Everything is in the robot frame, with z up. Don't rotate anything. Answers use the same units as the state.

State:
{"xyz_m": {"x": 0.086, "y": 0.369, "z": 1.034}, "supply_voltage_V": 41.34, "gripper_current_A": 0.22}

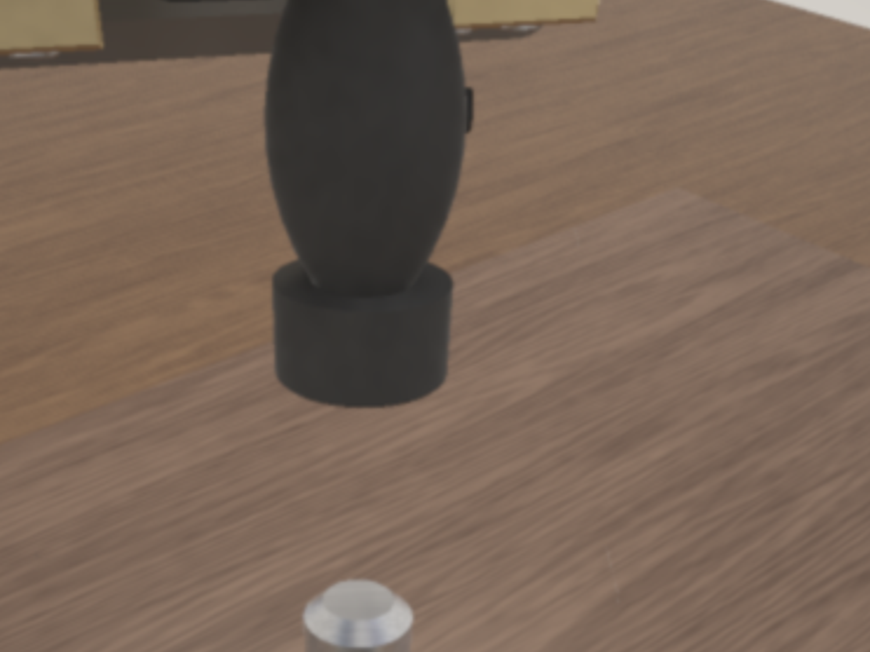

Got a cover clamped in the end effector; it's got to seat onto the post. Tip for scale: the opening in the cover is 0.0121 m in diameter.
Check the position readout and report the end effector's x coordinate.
0.086 m
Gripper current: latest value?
0.22 A
